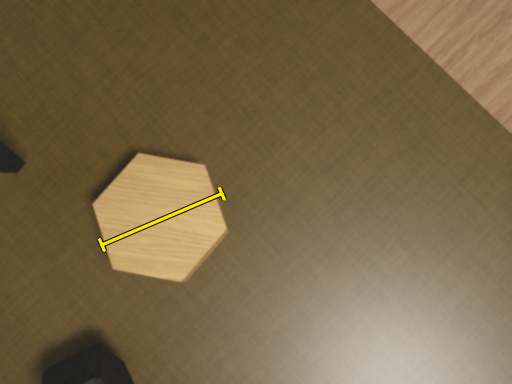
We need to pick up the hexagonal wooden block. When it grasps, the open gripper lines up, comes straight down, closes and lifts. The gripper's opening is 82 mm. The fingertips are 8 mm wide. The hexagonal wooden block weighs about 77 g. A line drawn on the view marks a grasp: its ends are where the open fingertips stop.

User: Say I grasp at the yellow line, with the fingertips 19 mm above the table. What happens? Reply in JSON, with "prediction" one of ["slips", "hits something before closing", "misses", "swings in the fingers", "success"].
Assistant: {"prediction": "success"}

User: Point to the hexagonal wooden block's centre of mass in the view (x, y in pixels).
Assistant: (163, 218)
